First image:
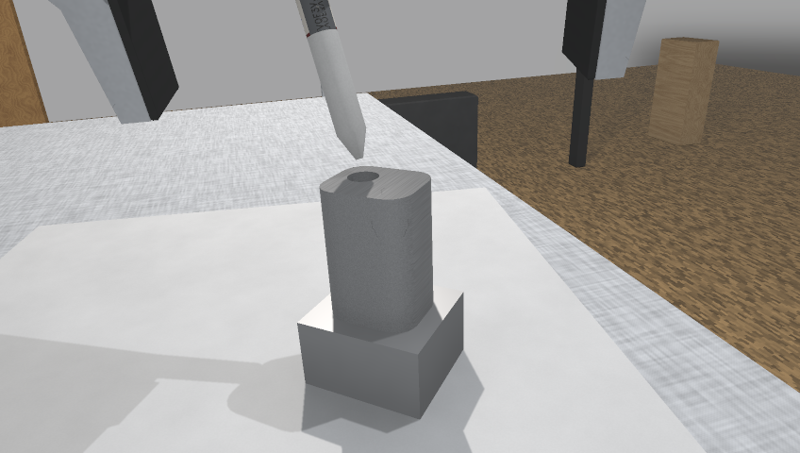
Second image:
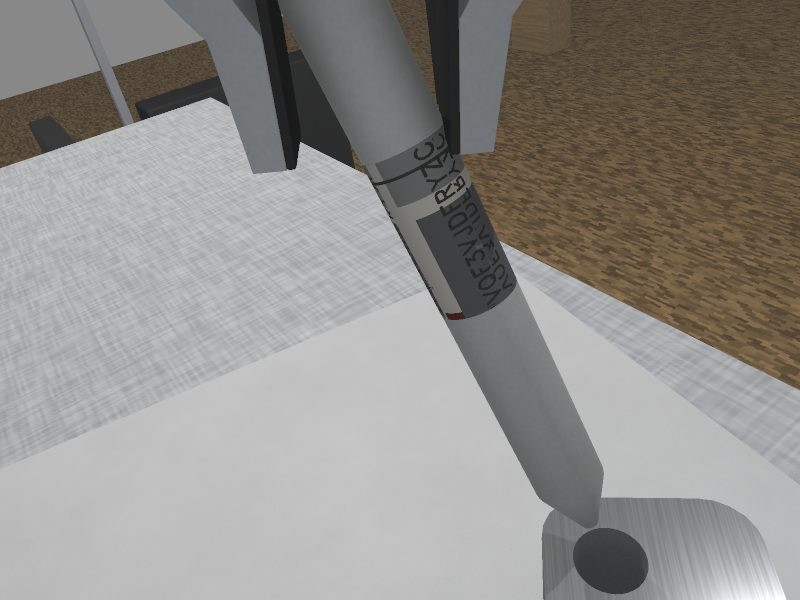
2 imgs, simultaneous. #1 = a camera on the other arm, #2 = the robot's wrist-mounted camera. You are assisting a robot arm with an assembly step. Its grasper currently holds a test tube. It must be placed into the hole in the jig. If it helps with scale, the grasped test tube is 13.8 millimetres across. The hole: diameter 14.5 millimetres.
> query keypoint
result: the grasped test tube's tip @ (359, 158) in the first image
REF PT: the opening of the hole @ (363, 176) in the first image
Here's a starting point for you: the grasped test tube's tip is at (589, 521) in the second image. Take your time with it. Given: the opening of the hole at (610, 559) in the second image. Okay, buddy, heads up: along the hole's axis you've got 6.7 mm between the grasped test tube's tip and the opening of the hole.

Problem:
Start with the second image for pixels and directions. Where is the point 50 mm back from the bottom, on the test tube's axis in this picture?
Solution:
(492, 324)

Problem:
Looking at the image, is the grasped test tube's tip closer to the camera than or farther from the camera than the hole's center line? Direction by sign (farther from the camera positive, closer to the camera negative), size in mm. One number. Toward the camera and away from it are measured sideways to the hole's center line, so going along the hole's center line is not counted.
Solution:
+3

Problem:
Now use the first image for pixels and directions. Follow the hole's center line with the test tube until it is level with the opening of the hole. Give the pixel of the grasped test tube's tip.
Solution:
(360, 172)

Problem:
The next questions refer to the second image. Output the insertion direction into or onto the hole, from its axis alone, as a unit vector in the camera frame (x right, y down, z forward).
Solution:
[0.14, 0.79, 0.59]

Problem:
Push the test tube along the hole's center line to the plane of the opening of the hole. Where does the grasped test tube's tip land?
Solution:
(588, 540)

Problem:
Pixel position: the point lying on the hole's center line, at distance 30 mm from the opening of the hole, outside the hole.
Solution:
(618, 462)

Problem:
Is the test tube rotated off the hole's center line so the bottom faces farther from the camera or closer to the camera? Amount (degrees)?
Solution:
Closer, 4.2°

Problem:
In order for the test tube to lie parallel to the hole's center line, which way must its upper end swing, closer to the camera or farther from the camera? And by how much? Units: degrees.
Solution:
Closer, 4.2°

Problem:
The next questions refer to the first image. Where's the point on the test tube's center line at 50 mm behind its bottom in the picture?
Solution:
(326, 48)
